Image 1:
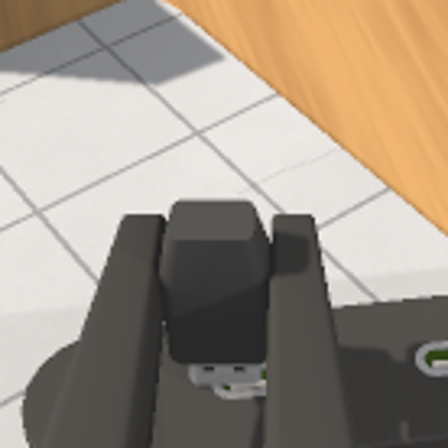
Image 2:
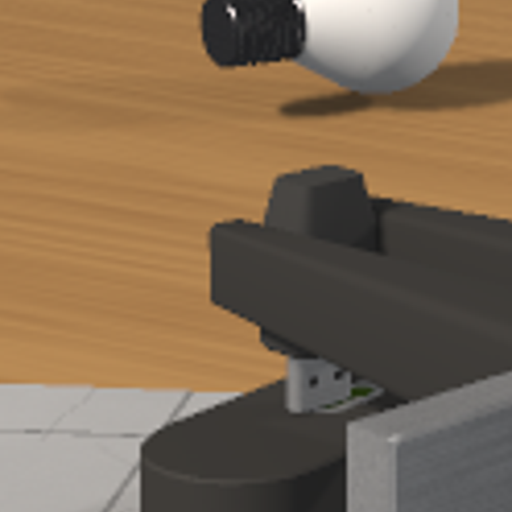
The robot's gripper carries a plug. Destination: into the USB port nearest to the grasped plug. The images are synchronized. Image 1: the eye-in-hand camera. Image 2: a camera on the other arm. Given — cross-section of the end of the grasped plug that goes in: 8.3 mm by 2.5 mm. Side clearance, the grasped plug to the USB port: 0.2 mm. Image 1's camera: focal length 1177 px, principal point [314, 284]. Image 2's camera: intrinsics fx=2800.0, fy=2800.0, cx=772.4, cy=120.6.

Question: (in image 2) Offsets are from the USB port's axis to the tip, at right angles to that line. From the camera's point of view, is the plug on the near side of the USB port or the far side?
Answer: The near side.

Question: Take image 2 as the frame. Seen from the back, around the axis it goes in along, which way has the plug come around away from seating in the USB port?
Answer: Clockwise

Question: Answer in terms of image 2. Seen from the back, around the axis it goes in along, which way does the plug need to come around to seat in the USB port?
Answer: Counterclockwise

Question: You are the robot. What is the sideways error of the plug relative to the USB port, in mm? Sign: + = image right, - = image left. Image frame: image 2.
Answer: -3 mm

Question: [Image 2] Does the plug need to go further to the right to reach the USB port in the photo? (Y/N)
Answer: Y

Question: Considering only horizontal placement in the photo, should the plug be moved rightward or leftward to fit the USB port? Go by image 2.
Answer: It should be moved rightward.
